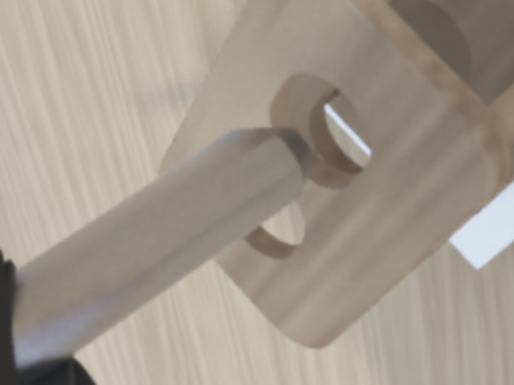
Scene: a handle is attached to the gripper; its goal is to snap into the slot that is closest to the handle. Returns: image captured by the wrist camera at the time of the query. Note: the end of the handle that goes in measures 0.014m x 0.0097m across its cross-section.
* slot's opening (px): [318, 132]
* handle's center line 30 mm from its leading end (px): [92, 279]
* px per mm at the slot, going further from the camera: 4.5
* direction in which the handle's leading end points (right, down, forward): [0.77, -0.51, 0.39]
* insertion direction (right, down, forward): [0.73, -0.56, 0.39]
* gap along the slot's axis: 7 mm
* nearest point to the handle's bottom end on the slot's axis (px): [278, 164]

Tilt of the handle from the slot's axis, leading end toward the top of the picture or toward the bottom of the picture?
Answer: down

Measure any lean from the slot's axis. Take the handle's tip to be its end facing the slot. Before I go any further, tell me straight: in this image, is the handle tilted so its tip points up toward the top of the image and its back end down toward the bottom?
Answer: No

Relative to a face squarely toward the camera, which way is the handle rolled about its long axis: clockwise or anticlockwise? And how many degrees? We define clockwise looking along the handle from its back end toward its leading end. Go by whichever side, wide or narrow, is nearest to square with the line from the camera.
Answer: clockwise, 19°

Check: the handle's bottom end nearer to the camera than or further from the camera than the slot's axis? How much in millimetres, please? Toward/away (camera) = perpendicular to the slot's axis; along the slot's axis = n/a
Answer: nearer, 4 mm

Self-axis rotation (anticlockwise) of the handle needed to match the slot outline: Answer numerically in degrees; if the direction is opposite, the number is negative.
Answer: 31

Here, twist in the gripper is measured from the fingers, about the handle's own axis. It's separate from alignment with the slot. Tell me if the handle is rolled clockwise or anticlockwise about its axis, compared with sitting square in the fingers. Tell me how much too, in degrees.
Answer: 0°

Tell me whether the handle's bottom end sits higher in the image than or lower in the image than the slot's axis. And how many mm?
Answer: higher, 1 mm

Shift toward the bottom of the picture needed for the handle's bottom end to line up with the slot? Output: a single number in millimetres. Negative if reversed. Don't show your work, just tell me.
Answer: 1
